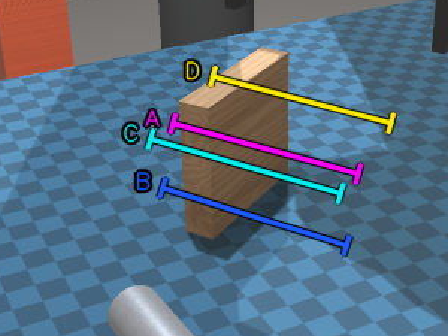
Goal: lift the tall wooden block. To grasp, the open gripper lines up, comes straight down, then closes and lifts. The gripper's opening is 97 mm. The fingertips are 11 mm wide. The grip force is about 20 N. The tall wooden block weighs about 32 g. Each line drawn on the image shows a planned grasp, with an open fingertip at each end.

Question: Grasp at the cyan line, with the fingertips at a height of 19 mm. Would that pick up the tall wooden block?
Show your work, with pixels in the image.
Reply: Open fingertips: [150, 139] and [340, 193]
Way in: clear.
The fingers overlap it by 41 mm from their tips.
Width at the pads: 13 mm
Once gripped, the pads press on it head-on.
Weight: about 32 g
Center of mass: [238, 139], 2 mm horizontally from the middle of where it's gripped
The pads can hold that.
Answer: Yes.
